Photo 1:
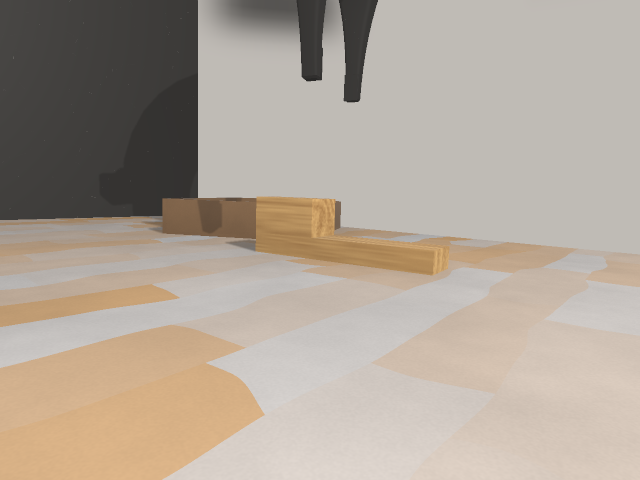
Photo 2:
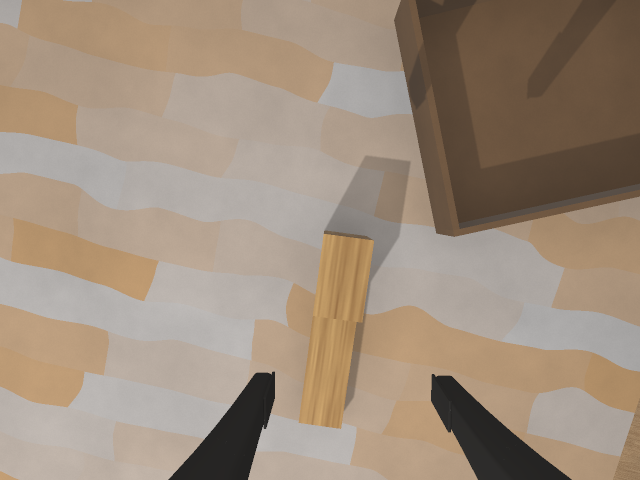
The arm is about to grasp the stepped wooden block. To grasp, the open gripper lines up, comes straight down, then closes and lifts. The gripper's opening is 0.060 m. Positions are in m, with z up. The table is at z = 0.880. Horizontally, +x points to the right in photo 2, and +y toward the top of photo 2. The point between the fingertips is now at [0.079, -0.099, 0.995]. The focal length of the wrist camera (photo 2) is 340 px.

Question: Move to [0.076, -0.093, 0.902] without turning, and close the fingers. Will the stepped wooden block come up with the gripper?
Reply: Yes

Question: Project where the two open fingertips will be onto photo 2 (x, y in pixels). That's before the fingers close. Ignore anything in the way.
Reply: [292, 305] and [384, 306]

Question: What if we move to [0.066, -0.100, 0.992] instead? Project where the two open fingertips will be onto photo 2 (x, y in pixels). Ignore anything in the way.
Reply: [244, 383] and [396, 386]

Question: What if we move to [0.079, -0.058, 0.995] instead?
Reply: [273, 280] and [433, 281]

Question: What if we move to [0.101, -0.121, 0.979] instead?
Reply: [331, 415] and [469, 418]

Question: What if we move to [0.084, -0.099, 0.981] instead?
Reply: [292, 368] and [433, 370]
